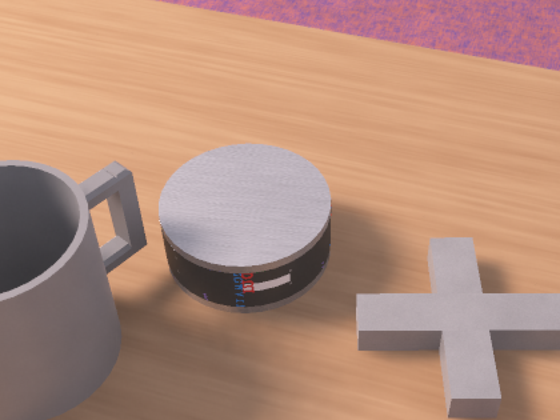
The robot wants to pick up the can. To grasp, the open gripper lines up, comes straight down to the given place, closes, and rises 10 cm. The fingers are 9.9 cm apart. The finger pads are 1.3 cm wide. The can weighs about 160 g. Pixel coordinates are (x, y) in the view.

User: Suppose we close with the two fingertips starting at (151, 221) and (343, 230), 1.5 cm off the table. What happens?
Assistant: It's held firmly, and lifts cleanly.
